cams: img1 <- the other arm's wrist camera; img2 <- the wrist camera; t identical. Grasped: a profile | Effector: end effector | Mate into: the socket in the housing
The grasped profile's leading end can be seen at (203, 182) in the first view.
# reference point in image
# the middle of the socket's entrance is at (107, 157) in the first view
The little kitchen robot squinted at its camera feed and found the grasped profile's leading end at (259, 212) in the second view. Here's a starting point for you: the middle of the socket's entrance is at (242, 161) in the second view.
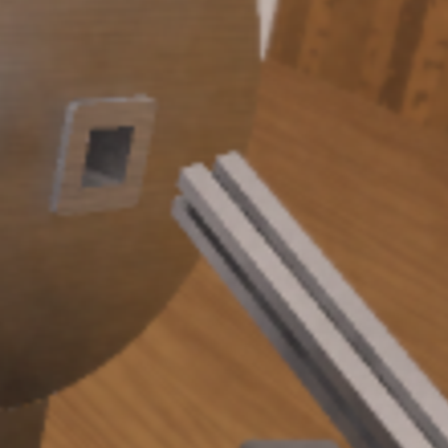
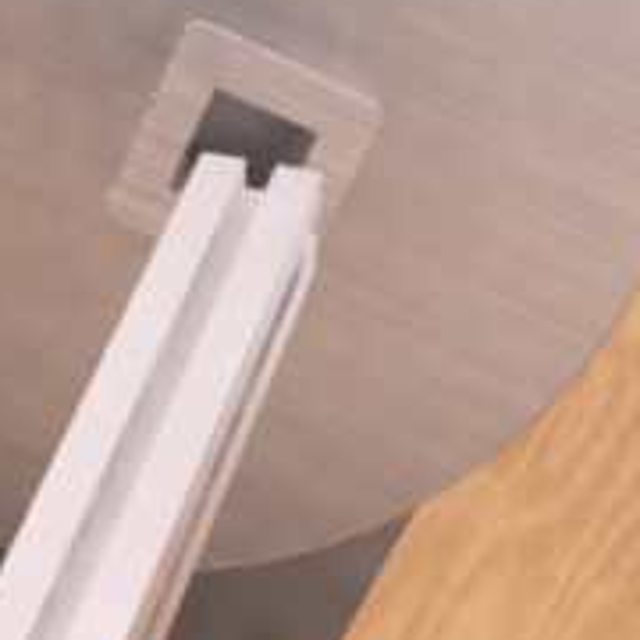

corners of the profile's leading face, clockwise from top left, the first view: (180, 169), (236, 151), (224, 194), (171, 213)
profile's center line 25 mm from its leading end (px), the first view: (293, 294)
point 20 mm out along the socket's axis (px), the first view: (195, 193)
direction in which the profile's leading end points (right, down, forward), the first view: [-0.39, -0.71, 0.59]
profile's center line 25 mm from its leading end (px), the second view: (174, 403)
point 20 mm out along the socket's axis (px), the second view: (242, 228)
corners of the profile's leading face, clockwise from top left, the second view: (202, 152), (321, 172), (314, 270), (199, 249)
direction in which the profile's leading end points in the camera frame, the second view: [0.32, -0.70, 0.64]
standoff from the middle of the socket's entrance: 20.6 mm
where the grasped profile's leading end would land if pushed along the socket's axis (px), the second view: (257, 144)
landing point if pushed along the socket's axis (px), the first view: (112, 145)

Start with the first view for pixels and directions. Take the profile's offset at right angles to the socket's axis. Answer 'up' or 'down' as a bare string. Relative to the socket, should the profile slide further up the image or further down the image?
down

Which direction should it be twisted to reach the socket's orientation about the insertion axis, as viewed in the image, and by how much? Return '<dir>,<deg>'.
clockwise,21

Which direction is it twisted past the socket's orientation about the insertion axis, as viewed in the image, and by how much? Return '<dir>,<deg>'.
counterclockwise,21

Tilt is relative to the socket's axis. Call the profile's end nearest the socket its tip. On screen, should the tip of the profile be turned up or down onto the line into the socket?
down

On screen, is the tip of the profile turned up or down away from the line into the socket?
up

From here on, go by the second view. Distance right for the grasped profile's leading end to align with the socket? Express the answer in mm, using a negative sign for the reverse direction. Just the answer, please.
-1.4
